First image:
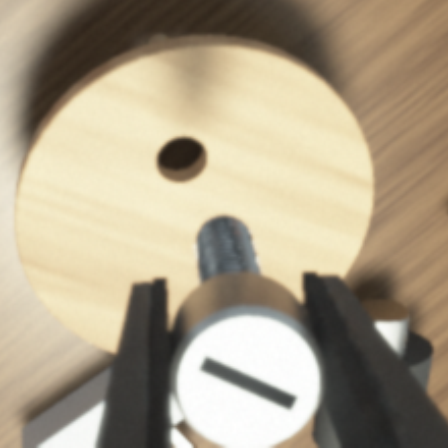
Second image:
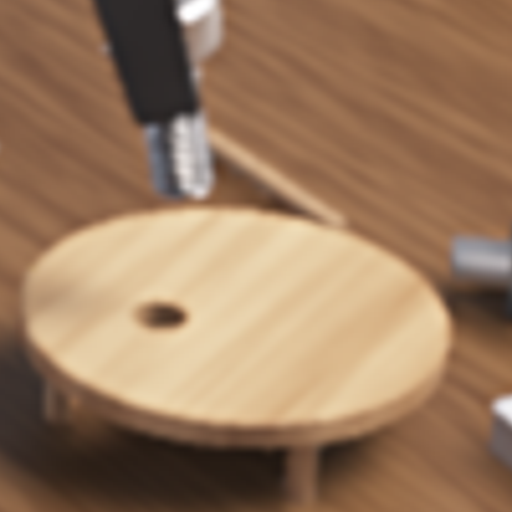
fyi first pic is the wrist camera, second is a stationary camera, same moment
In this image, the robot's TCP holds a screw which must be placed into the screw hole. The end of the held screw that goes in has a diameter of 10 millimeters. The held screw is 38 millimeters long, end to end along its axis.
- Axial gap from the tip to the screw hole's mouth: 23.5 mm
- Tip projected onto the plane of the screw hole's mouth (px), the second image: (172, 307)
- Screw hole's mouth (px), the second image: (159, 315)
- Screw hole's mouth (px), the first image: (181, 159)

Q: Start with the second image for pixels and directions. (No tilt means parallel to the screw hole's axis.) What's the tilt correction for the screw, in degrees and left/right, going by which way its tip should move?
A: 10° left
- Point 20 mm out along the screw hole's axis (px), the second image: (168, 211)
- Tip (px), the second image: (182, 184)
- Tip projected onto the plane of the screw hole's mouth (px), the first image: (198, 167)
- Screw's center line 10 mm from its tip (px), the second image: (175, 135)
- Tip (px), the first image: (223, 240)
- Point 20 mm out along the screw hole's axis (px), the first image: (201, 220)
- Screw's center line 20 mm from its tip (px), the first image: (234, 303)

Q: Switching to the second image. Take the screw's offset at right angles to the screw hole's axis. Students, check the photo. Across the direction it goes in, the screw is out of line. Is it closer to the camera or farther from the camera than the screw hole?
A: Farther

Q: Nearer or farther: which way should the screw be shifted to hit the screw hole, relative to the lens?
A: Nearer

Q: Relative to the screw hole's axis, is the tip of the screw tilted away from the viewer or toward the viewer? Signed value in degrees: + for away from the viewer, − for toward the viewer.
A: 8

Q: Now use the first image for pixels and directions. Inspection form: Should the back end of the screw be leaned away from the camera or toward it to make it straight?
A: The back end should be leaned 12° away from the camera.

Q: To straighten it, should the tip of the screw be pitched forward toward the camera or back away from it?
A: The tip should be pitched forward toward the camera.

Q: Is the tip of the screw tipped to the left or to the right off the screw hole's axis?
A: Right

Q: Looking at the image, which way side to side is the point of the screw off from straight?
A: Right
